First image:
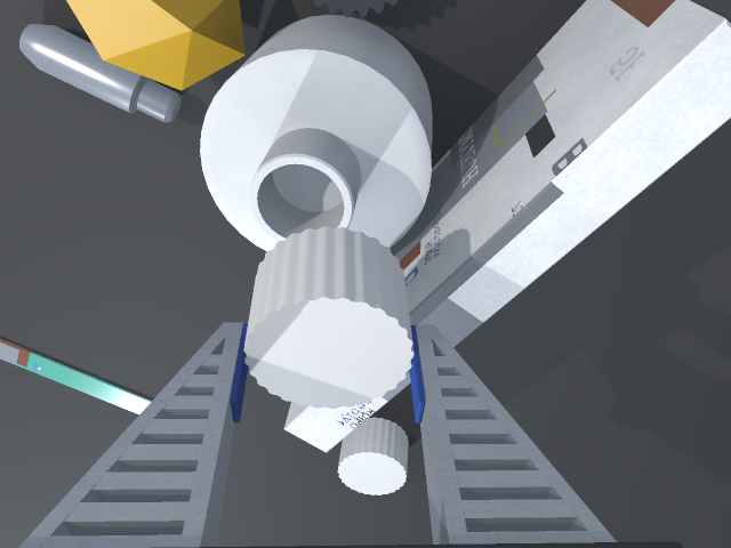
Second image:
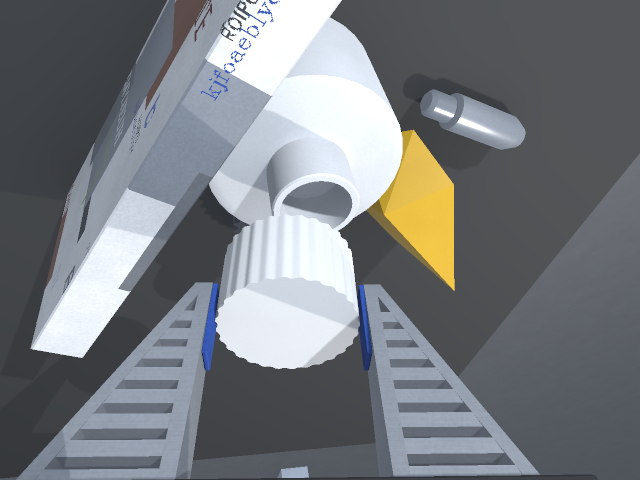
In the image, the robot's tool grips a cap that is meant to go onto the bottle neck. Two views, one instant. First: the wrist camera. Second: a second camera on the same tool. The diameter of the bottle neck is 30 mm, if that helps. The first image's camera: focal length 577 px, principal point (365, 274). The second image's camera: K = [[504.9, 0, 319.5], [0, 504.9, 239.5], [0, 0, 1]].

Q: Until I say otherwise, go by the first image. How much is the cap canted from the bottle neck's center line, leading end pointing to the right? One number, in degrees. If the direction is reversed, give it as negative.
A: -9.3

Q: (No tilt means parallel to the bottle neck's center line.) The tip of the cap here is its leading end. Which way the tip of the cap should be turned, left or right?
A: It should be turned to the right.

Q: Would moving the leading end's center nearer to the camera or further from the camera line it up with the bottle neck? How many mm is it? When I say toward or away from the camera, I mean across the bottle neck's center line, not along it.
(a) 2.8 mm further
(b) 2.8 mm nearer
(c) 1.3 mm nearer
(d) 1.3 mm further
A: b

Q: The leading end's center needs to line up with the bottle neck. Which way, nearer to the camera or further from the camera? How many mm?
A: Nearer, 2.8 mm

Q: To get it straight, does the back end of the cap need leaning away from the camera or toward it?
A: Toward the camera

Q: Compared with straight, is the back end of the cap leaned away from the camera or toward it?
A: Away from the camera
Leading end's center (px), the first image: (330, 286)
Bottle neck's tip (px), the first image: (300, 205)
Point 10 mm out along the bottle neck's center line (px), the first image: (293, 222)
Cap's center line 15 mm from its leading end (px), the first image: (330, 331)
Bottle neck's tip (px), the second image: (316, 208)
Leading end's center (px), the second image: (289, 263)
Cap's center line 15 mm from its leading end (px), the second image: (288, 303)
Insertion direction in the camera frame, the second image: [-0.17, -0.73, 0.66]
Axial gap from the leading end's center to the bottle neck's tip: 27.9 mm
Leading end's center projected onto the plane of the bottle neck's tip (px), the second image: (278, 197)
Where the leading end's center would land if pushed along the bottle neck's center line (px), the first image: (345, 228)
